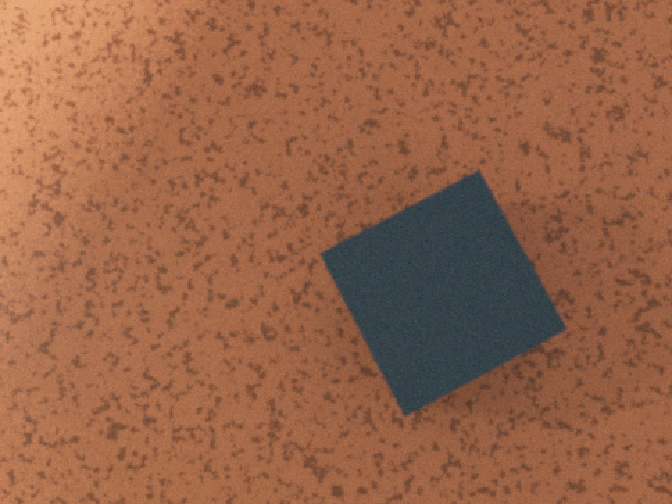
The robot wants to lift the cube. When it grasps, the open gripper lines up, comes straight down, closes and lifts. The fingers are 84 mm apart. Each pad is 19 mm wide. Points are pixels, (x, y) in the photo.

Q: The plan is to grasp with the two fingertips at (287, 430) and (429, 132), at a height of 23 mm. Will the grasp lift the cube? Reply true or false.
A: false
